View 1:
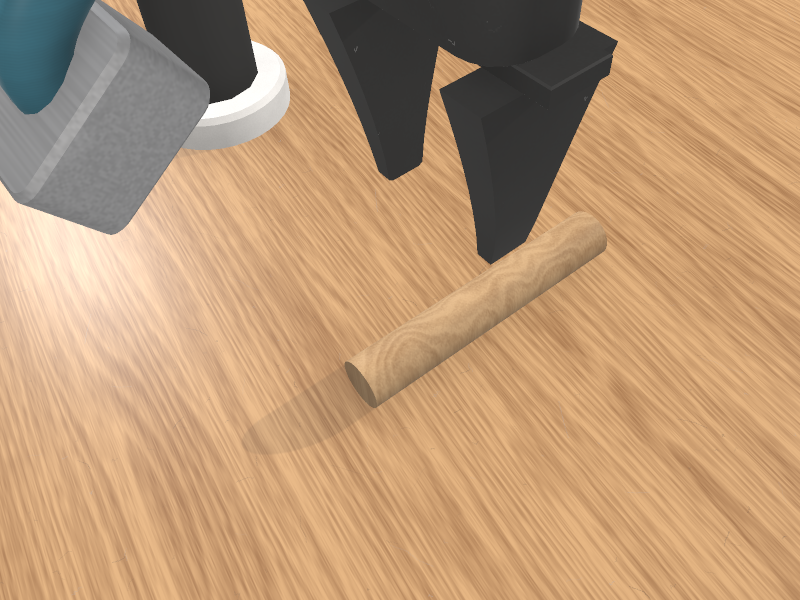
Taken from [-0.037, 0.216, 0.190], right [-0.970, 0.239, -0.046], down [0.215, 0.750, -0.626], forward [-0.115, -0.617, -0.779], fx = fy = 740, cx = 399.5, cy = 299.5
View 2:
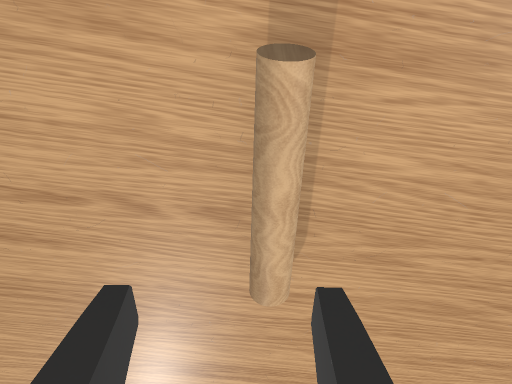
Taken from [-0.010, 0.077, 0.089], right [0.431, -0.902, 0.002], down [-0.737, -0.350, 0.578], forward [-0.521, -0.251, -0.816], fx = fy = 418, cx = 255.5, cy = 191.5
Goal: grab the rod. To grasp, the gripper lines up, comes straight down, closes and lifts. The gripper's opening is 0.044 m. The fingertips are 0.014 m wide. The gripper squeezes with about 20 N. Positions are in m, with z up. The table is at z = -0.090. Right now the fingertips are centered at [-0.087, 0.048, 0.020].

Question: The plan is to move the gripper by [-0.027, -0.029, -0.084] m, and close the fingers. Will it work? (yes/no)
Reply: no
